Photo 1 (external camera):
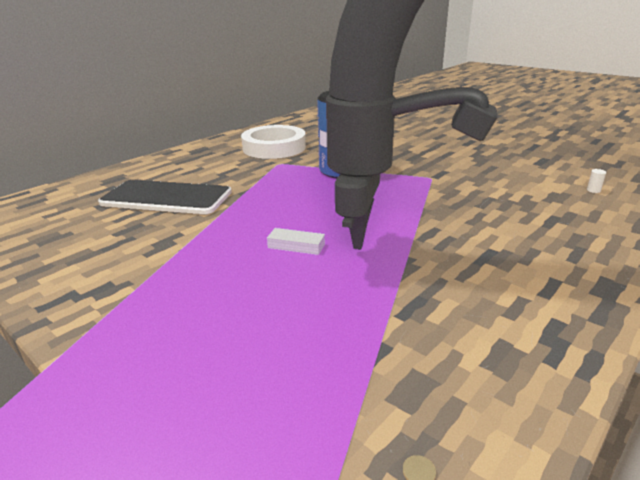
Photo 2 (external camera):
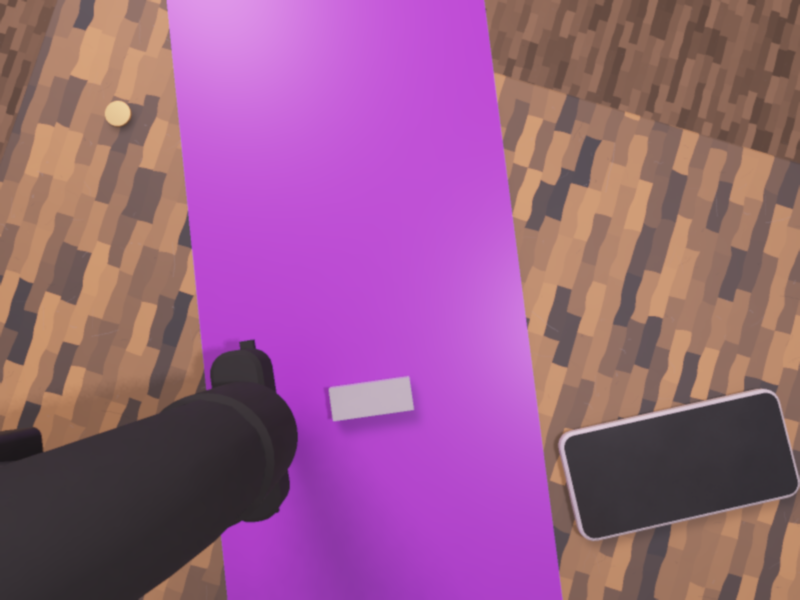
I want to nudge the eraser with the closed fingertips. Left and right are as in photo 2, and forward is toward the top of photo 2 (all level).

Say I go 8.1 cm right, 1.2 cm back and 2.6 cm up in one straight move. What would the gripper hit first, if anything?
Nothing
